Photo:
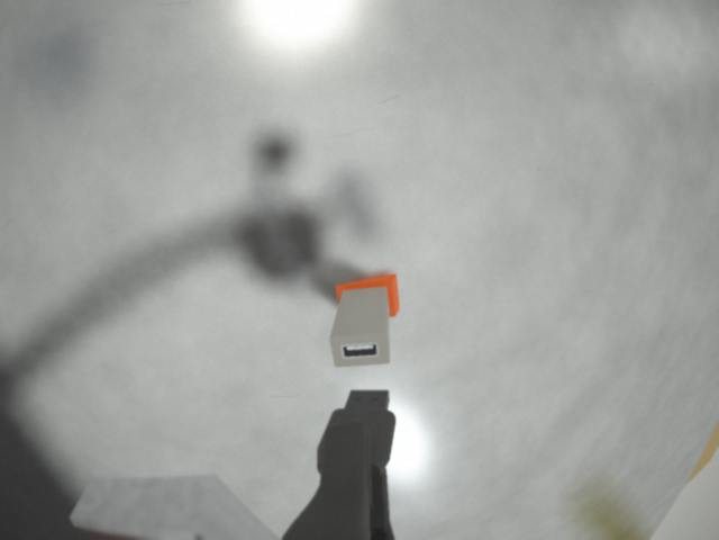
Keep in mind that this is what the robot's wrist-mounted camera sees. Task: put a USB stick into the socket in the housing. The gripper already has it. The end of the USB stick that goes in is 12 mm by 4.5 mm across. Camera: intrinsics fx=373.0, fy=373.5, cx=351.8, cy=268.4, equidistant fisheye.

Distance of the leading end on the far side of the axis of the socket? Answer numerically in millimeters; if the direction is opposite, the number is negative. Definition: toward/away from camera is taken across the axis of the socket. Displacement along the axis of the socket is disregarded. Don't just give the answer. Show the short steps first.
Leading end at (370,395), socket at (359,350)
Gap along the axis ≈ 24.4 mm
Pushed straight in, it lands at (373,353)
Its miss has a component of 1.7 px to the far side
Scale that way ≈ 2.29 px/mm
Offset = 1.7 / 2.29 = 0.7 mm
Answer: 0.7
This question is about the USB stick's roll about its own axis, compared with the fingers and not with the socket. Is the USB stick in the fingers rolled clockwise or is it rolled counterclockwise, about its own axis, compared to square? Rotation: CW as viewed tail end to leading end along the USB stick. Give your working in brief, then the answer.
Across its leading end, its midline runs from (351,395) to (389,395)
Square in the fingers, that would run from (352,398) to (388,392)
So it's rolled about 11° clockwise
Answer: clockwise
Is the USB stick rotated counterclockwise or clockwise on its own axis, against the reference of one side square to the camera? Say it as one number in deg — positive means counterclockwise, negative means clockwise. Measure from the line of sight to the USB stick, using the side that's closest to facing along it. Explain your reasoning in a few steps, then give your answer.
Across its leading end, its midline runs from (351,395) to (389,395)
Square to the camera, that would run from (351,390) to (388,400)
So it's rolled about 18° counterclockwise
Answer: 18
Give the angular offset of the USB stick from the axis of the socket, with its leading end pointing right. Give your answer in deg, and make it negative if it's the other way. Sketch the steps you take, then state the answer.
Leading end at (370,395)
10 mm back along its center line: (365,414)
If it were straight, that would be at (368,416)
The difference has a component of 4.0 px left
At about 3.47 px/mm, that's 4.0 / 3.47 = 1.2 mm
Its tail end leans asin(1.2 / 10) = 7° that way, so its leading end points right
Answer: 7
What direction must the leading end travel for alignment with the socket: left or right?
left
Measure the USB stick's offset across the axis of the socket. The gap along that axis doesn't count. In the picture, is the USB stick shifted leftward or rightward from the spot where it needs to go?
It's shifted rightward.
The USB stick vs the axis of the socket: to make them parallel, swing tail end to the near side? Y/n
no
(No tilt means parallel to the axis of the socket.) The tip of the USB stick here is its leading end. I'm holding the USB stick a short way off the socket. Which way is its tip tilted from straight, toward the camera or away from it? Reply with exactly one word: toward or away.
away
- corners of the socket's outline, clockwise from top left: (342,346), (375,343), (377,354), (344,357)
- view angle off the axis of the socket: 32 degrees
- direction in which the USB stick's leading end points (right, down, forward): [0.19, -0.25, 0.95]
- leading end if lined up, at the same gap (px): (354,392)
